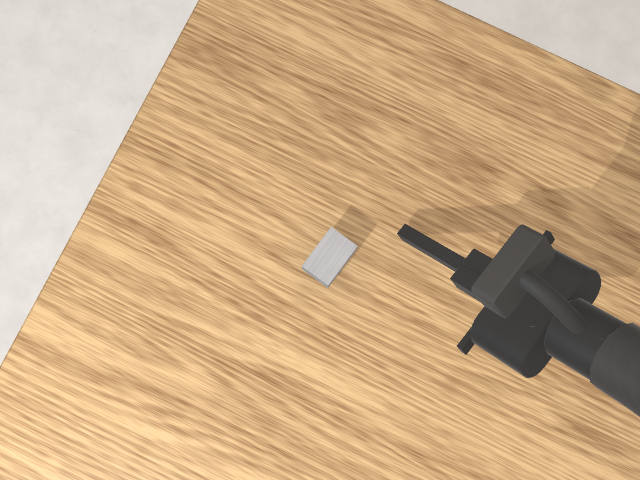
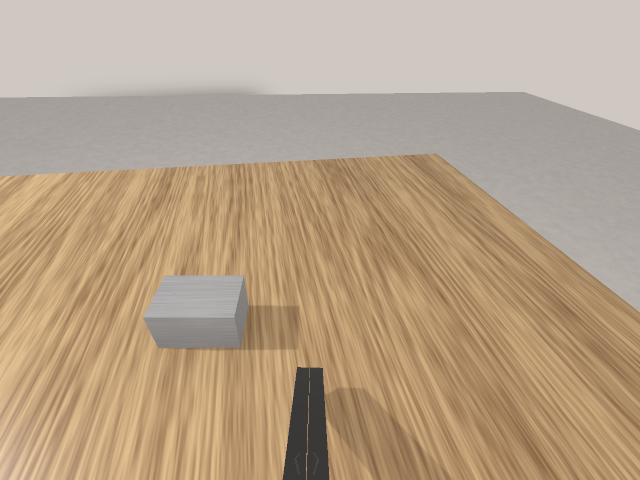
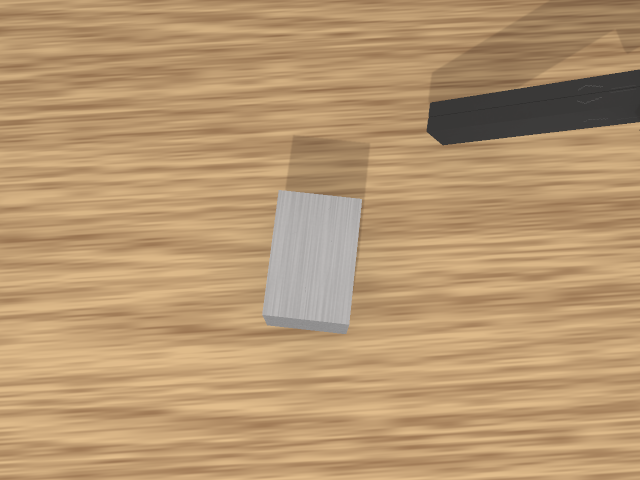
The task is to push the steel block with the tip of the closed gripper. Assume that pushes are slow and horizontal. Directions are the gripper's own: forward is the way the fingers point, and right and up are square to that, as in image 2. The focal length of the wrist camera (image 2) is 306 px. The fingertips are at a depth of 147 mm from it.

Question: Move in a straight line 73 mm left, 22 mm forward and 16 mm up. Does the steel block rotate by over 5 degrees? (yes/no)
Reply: yes

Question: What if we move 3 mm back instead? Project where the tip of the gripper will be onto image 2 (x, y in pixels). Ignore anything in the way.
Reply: [309, 383]
